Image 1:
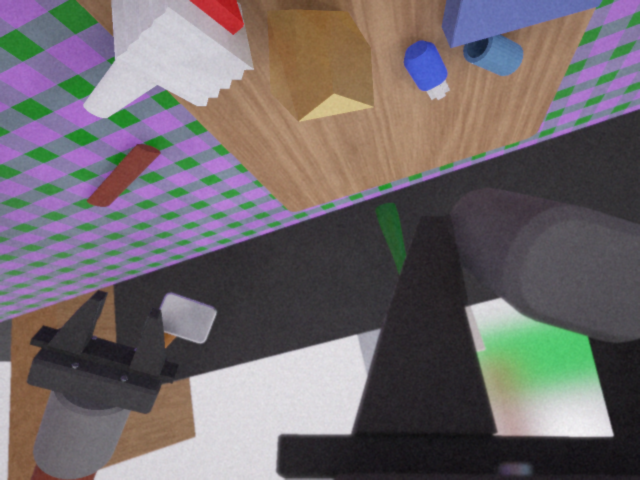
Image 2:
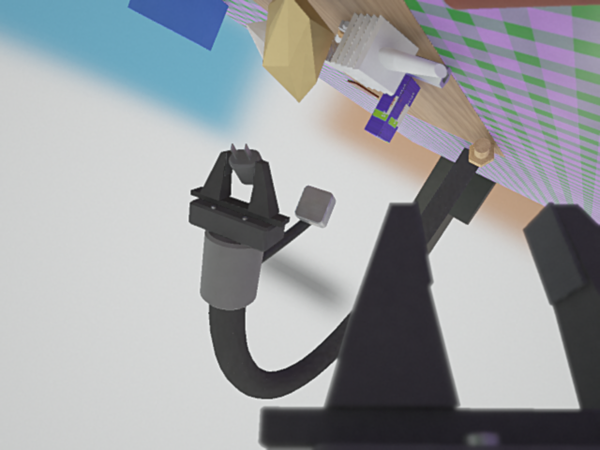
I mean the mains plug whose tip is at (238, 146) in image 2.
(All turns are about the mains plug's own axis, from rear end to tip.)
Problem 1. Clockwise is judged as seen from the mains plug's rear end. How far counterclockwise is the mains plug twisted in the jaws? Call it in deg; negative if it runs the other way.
-16
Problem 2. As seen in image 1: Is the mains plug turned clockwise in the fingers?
Yes
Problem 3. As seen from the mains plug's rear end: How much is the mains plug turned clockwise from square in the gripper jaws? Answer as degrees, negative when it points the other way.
+16
